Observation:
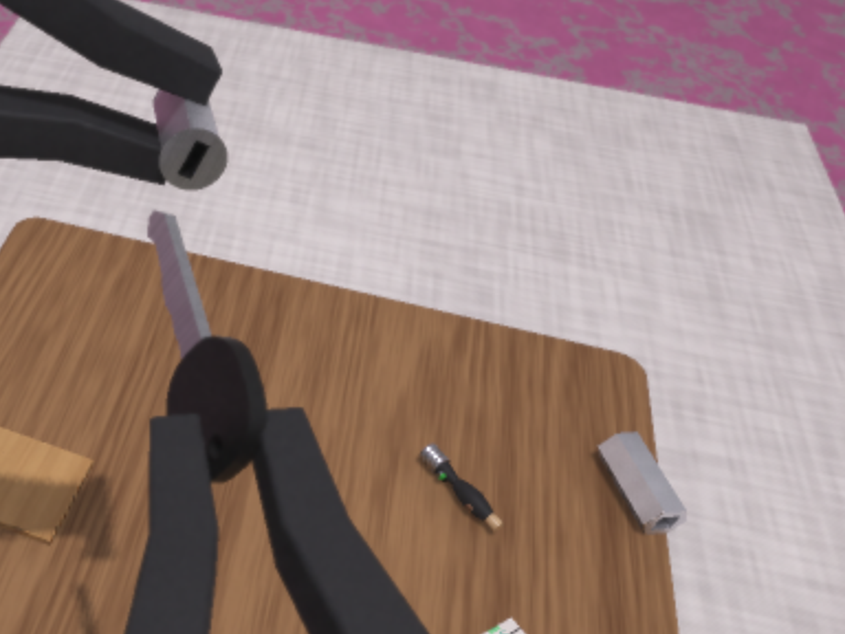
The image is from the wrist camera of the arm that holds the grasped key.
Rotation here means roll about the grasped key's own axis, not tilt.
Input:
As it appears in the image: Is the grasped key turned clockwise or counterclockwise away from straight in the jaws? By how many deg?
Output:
Clockwise, 28 degrees
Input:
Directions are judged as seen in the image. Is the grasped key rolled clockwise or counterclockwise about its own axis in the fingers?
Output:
Clockwise
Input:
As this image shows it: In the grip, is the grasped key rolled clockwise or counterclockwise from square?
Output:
Clockwise
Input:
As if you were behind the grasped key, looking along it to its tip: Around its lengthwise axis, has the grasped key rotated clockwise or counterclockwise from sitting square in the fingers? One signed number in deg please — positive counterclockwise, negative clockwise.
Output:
-28
